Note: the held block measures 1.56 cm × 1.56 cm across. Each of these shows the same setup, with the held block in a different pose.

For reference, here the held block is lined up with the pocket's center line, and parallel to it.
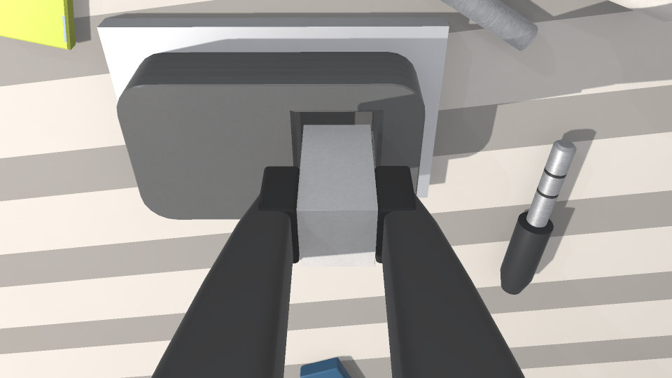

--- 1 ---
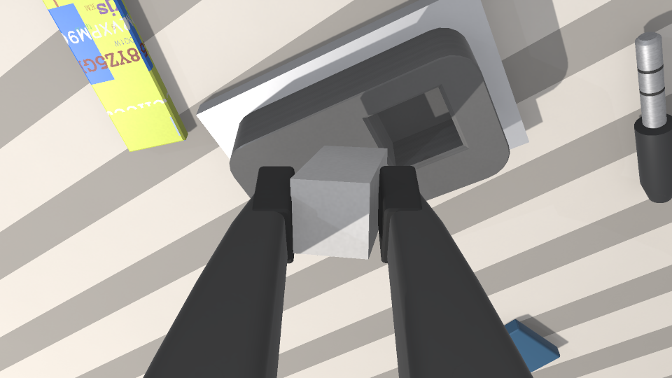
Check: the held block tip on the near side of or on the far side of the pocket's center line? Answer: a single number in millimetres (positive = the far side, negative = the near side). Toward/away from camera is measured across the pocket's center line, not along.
0.4
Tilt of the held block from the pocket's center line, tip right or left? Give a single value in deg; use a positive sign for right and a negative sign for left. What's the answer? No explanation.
7.8
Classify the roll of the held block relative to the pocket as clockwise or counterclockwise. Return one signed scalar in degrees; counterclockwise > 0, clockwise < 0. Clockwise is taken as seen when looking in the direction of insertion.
-24.7
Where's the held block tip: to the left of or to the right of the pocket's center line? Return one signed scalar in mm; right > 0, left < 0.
-17.0
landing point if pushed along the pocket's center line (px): (353, 143)
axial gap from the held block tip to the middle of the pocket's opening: 15.2 mm

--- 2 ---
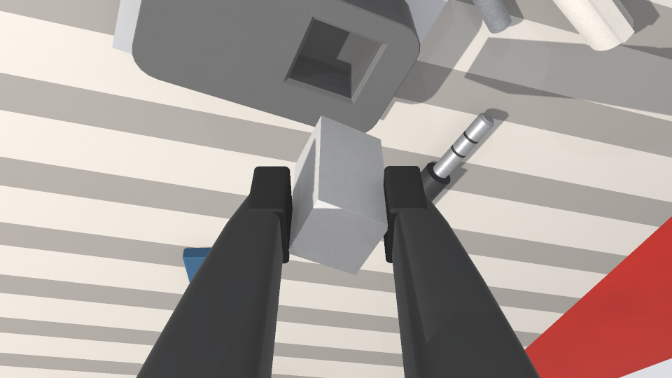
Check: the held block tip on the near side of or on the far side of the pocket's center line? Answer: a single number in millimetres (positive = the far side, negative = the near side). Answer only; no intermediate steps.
4.6
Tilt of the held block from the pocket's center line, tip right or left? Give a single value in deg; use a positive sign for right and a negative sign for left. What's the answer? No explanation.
2.7
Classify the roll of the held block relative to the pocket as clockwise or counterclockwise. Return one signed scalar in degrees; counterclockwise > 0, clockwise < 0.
-1.4
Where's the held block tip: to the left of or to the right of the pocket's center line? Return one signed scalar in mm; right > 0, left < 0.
-1.4
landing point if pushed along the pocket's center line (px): (330, 78)
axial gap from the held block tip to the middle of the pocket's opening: 30.8 mm

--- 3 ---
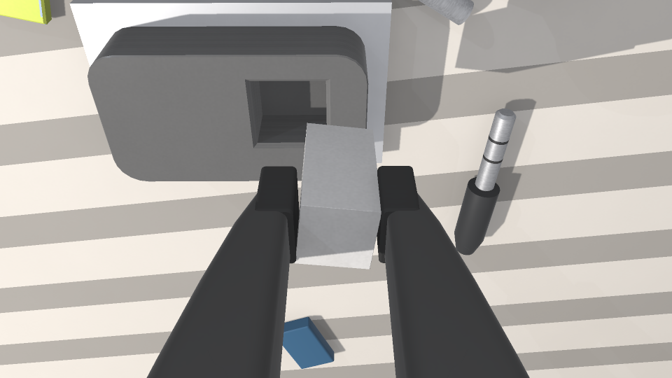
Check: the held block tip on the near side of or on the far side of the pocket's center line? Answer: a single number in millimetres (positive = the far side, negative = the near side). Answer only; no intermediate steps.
-1.6
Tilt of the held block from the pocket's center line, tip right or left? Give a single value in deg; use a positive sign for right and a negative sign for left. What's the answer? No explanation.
0.1
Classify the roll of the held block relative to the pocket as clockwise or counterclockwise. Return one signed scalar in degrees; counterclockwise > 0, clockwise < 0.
-6.8
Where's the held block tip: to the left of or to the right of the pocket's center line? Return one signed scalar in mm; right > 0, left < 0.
12.4
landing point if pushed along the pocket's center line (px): (336, 113)
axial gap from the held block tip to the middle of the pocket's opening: 18.1 mm

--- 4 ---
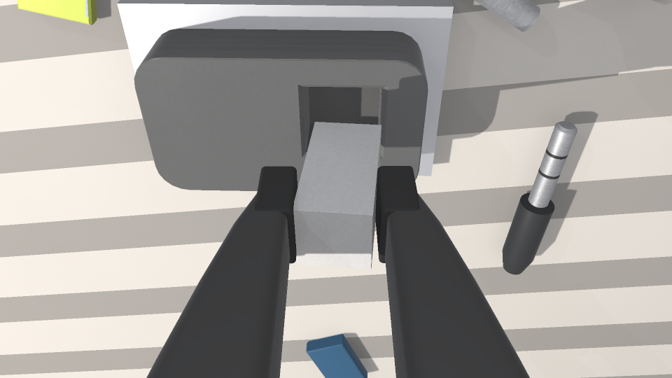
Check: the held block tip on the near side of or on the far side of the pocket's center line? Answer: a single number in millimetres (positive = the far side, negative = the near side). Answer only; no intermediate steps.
1.1
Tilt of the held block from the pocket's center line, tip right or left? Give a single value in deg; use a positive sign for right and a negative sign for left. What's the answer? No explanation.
4.6
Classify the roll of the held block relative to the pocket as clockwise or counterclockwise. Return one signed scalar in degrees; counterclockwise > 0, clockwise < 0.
0.8
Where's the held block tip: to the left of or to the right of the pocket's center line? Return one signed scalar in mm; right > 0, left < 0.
1.6
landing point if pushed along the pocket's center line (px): (348, 127)
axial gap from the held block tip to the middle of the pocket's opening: 10.1 mm

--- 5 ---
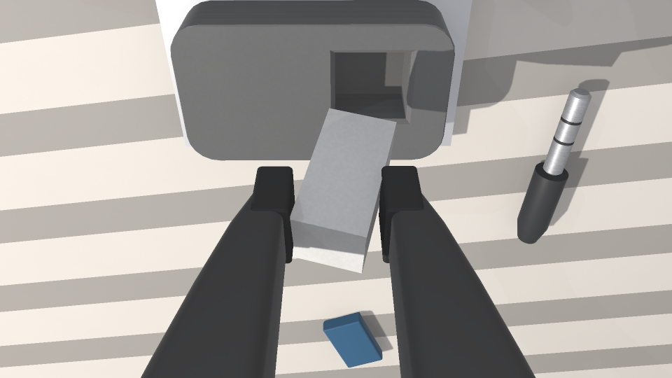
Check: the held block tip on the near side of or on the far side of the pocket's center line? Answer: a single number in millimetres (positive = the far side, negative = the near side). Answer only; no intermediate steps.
1.3
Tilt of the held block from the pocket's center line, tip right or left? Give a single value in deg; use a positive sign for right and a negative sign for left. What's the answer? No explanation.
16.1
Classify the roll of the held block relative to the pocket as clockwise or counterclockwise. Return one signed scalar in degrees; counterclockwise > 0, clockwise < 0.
-3.7
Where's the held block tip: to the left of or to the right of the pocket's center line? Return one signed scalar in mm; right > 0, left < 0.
-3.9
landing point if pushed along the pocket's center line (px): (357, 94)
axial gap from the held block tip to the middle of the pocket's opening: 20.9 mm

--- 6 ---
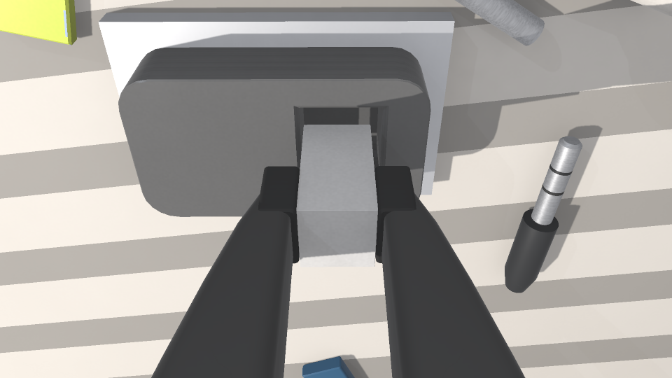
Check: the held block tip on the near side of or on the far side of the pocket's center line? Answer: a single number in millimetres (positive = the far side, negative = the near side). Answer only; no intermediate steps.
1.5
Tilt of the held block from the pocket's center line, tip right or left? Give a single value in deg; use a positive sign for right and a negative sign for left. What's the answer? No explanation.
0.1
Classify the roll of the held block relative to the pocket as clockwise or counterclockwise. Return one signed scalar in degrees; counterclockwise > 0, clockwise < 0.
0.0
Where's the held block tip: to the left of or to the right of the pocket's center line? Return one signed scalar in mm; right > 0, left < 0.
-1.0
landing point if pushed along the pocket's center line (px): (337, 150)
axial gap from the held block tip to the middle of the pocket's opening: 0.6 mm

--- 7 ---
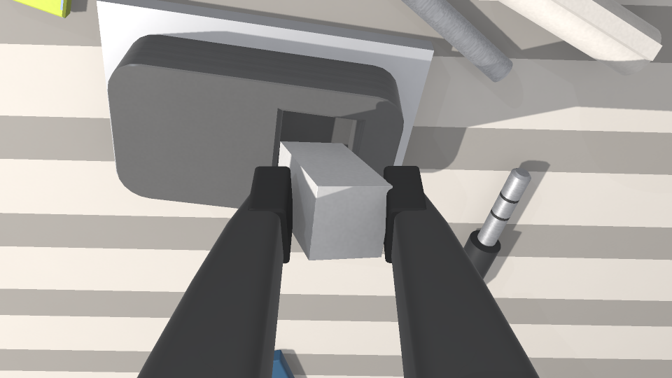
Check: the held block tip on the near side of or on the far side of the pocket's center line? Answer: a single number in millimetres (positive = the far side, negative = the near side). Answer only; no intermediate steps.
0.6
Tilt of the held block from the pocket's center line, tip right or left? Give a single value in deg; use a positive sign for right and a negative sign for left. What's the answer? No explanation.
-17.1
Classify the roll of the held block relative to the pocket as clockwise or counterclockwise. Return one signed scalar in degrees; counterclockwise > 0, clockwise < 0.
-1.2
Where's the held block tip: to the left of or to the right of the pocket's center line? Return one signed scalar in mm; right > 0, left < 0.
-1.6
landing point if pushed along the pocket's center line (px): (309, 151)
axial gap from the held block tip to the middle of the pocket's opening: 9.0 mm
